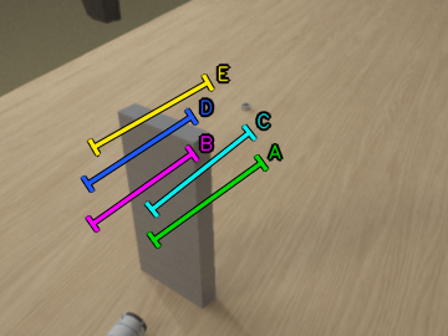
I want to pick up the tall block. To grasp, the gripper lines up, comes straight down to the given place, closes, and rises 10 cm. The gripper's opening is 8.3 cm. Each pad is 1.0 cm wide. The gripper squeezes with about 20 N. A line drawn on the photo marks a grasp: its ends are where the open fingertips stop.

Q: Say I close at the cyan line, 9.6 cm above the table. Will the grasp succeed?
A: Yes.
